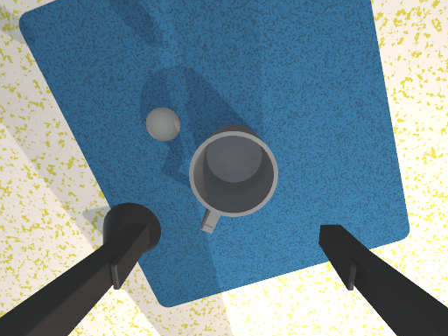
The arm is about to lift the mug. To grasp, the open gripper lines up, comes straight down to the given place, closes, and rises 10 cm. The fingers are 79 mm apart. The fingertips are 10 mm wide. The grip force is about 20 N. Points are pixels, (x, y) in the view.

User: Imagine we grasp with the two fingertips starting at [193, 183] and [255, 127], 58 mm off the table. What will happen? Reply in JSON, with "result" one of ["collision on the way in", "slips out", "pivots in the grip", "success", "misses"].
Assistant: {"result": "success"}
